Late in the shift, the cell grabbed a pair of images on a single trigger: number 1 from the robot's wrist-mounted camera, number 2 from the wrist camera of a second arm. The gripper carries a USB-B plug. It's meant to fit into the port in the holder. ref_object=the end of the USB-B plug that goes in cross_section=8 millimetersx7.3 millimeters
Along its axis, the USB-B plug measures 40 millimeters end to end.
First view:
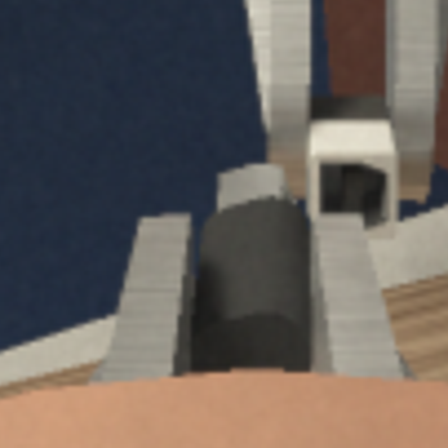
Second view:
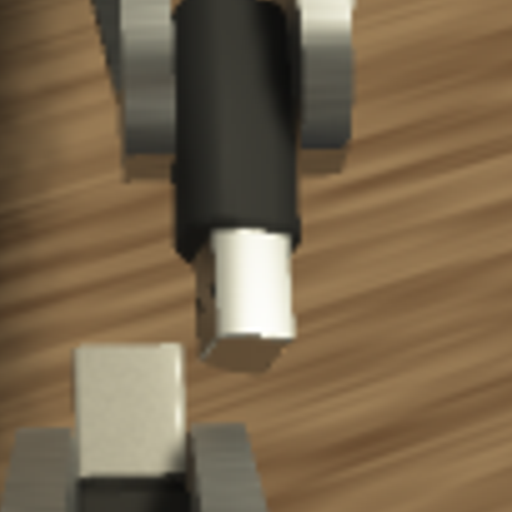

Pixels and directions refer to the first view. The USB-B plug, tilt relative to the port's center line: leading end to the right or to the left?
right

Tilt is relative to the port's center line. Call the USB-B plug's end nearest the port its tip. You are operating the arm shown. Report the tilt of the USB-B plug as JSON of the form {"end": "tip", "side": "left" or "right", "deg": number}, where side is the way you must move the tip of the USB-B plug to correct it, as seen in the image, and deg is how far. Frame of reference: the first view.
{"end": "tip", "side": "left", "deg": 2}

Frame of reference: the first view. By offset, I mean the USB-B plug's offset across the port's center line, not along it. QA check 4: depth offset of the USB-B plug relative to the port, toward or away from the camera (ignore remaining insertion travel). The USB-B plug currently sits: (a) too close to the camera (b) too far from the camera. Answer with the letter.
a

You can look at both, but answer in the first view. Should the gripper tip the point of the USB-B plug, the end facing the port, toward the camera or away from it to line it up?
Away from it

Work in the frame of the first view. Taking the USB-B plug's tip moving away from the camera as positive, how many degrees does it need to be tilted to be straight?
5°

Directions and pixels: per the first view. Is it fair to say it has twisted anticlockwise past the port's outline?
Yes

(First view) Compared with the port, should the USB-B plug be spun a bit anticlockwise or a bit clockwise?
clockwise

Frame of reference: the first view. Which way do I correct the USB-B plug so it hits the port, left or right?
right

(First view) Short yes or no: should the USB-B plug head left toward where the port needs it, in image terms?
No
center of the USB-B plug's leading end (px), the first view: (260, 193)
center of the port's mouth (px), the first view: (353, 197)
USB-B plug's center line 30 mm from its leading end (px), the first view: (252, 314)
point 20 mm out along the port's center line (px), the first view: (361, 258)
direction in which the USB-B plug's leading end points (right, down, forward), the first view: [-0.03, -0.47, 0.88]
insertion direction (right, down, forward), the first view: [-0.05, -0.39, 0.92]
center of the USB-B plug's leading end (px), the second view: (243, 354)
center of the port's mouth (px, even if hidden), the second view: (126, 367)
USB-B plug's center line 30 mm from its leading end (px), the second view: (230, 97)
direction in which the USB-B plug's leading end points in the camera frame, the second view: [0.03, 0.92, -0.39]
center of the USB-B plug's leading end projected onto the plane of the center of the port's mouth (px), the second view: (243, 360)
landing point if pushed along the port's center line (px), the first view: (260, 191)

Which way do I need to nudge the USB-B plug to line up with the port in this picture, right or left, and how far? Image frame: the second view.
Left, 11.4 mm

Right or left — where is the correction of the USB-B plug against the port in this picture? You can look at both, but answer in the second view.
Left
